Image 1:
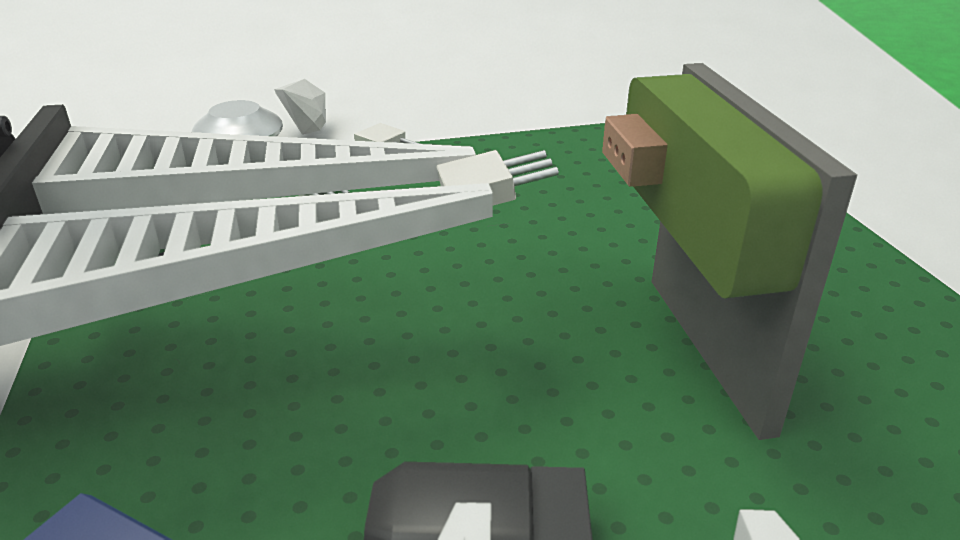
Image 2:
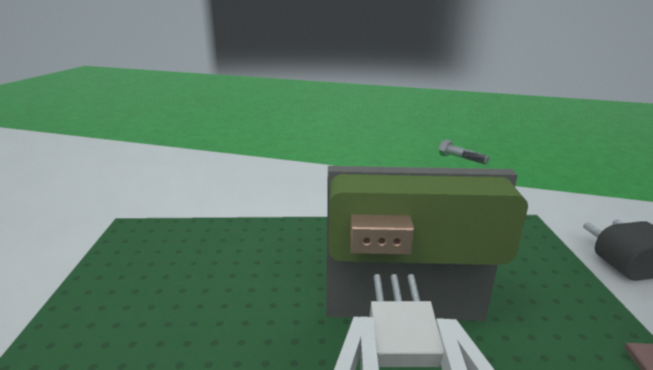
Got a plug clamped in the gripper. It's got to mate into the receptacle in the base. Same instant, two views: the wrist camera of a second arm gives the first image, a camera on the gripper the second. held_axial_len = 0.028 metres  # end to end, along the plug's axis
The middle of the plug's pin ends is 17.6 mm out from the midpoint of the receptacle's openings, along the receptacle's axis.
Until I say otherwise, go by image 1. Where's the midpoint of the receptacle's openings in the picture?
x=616, y=150
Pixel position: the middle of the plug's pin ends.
x=551, y=162
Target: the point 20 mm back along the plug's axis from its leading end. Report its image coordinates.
x=473, y=182
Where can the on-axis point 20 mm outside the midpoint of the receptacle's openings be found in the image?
x=539, y=156
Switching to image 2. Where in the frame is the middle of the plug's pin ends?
x=393, y=276
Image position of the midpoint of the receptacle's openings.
x=381, y=241
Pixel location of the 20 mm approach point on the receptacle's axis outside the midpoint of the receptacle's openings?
x=388, y=279
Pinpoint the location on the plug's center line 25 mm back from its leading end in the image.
x=407, y=351
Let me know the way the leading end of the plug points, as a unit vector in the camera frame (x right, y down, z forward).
[-0.01, -0.57, 0.82]
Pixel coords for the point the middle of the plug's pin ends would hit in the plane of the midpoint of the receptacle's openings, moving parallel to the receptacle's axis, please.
x=387, y=243
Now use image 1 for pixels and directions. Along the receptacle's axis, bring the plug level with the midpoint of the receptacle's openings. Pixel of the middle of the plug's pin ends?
x=618, y=156
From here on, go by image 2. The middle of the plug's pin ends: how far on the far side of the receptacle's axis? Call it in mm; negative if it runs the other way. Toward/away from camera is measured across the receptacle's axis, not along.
+1.3
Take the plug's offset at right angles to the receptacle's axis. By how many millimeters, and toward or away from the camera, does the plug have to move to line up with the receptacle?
1.3 mm toward the camera.
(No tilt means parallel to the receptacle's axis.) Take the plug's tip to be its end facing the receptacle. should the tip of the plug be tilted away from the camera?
yes
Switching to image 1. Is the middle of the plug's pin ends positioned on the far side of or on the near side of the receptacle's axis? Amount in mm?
near side, 1.5 mm
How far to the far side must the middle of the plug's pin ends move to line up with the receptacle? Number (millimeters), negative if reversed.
+1.5
